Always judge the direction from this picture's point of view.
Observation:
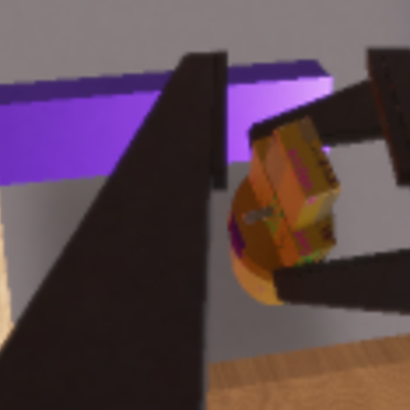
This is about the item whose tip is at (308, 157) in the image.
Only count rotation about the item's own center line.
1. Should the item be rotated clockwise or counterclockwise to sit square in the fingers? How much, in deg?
12 degrees clockwise

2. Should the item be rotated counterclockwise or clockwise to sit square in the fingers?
clockwise
